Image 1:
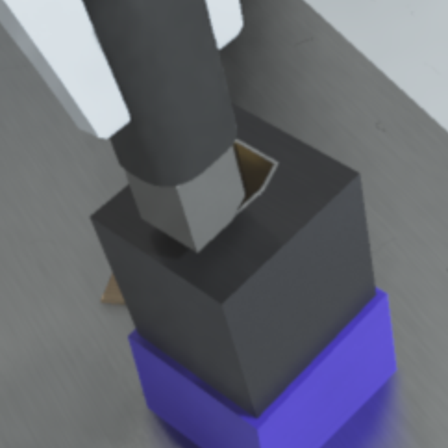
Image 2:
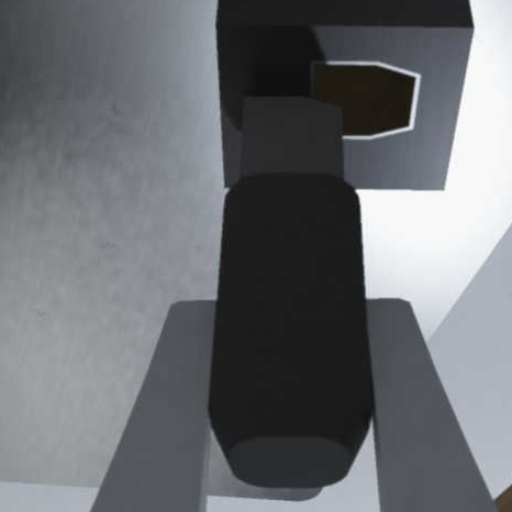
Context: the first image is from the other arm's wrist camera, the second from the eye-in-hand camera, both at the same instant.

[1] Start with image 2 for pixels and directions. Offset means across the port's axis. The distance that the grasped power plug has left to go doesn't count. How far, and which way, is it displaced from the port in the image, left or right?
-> 11.0 mm left

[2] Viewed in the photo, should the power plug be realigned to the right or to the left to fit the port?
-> Right

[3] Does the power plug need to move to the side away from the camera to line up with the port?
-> No

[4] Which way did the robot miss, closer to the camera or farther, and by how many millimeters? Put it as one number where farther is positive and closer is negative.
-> +2.9 mm
